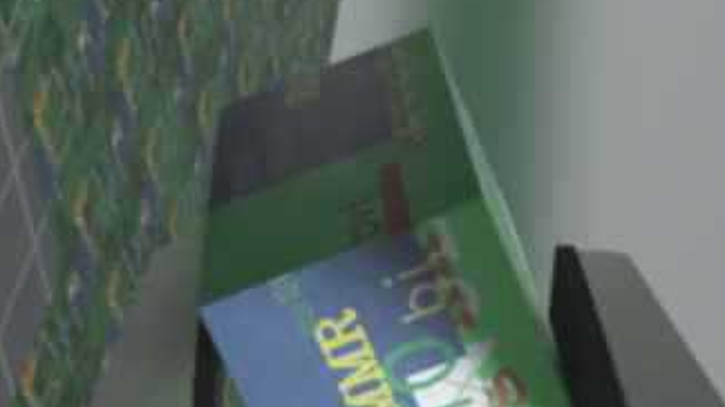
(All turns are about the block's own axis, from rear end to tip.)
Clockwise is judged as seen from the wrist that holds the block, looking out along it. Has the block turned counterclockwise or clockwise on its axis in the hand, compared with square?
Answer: Counterclockwise

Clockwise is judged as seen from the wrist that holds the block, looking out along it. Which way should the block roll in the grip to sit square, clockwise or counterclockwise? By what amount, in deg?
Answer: 23.5° clockwise

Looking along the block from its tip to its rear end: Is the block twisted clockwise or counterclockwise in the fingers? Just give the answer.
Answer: Clockwise

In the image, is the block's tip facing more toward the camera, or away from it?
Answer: Away

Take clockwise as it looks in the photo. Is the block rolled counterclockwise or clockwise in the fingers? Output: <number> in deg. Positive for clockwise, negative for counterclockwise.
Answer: -23.5
